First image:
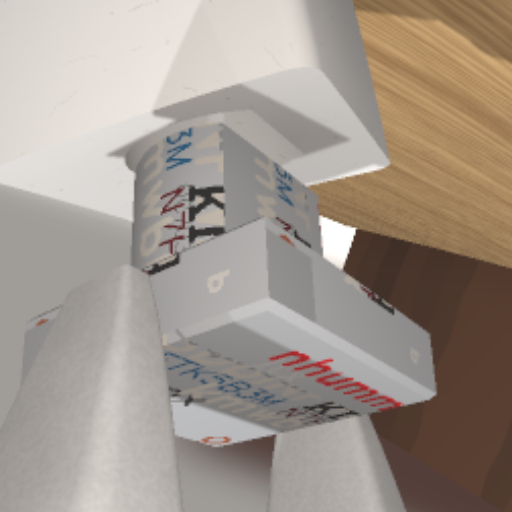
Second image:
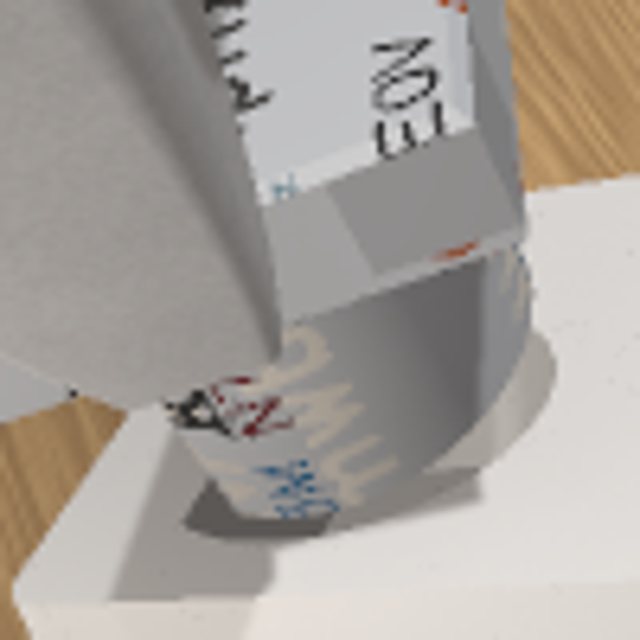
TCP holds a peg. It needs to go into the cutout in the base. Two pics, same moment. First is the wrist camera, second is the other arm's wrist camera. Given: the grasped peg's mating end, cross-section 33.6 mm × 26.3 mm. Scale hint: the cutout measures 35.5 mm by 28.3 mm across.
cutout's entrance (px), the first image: x=224, y=148
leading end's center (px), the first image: x=229, y=181
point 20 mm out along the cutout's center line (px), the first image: x=242, y=258
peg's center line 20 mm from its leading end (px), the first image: x=232, y=282
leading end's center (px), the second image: x=338, y=353
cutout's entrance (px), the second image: x=348, y=419
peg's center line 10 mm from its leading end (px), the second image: x=293, y=277
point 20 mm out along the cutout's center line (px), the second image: x=282, y=211
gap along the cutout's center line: 5.8 mm
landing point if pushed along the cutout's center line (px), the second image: x=356, y=411
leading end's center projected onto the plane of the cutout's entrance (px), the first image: x=224, y=151

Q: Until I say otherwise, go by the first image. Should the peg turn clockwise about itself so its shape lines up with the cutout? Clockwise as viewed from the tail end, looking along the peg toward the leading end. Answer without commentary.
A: yes

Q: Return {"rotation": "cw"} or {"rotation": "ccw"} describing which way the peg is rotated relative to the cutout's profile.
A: {"rotation": "ccw"}

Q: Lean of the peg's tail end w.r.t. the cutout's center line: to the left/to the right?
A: left

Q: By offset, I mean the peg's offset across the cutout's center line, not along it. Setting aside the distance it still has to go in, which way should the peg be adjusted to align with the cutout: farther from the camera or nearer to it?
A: Nearer

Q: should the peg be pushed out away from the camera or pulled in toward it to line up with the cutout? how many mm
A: pulled in toward the camera, 1.2 mm

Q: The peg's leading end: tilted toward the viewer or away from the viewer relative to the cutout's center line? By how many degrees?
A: 19° away

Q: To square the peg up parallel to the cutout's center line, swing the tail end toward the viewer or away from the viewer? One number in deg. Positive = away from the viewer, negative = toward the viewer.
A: 19
